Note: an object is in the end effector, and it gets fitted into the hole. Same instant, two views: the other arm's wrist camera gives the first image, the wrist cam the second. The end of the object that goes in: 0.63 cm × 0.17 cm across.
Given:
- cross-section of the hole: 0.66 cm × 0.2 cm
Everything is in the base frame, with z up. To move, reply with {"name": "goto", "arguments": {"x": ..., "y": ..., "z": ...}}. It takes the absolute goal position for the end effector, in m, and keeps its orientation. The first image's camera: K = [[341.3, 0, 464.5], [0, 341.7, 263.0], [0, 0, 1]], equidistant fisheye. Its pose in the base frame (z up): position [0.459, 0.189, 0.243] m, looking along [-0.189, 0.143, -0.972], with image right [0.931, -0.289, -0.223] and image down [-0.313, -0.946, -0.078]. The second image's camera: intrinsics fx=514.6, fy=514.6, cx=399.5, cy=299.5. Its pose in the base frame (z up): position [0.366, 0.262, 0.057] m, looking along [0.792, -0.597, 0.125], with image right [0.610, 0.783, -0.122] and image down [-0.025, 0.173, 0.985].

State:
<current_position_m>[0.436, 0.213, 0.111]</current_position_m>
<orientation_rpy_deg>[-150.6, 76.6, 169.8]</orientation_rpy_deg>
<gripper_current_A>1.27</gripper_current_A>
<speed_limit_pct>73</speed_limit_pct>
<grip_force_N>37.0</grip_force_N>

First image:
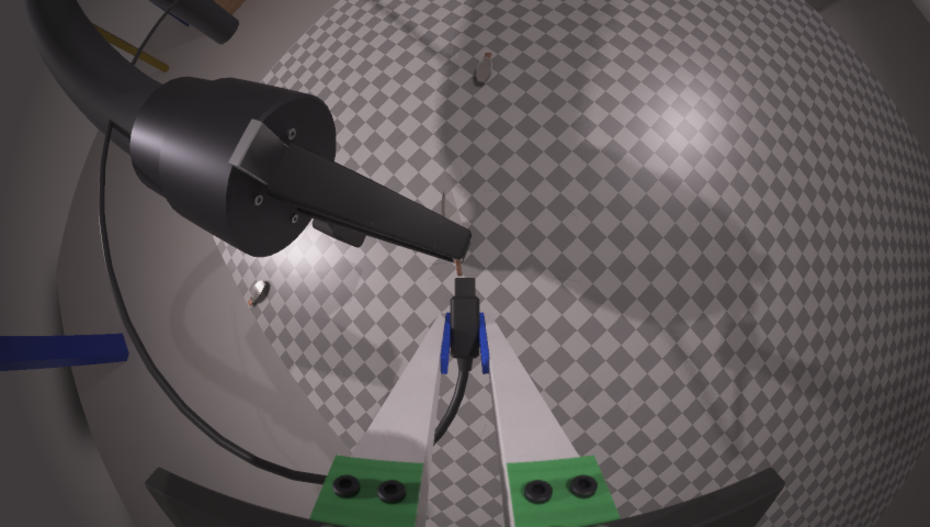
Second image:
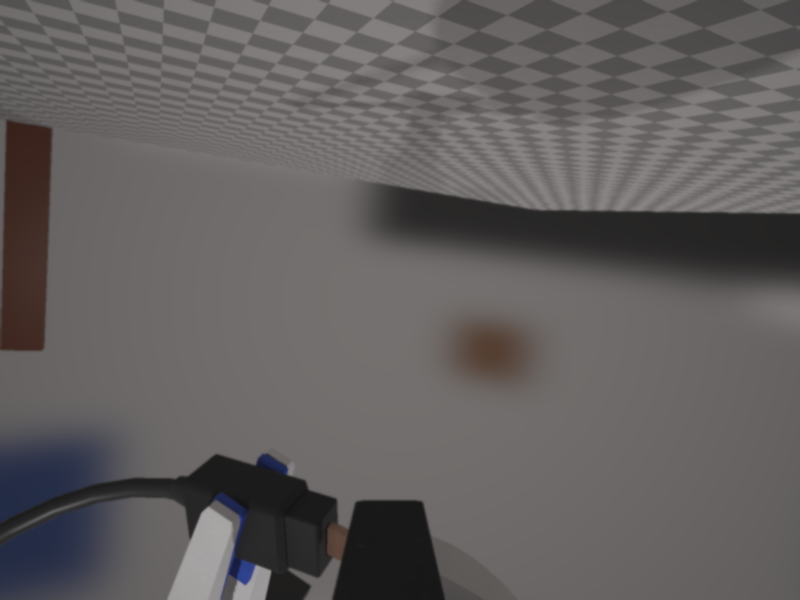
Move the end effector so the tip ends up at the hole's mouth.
{"name": "goto", "arguments": {"x": 0.438, "y": 0.211, "z": 0.113}}
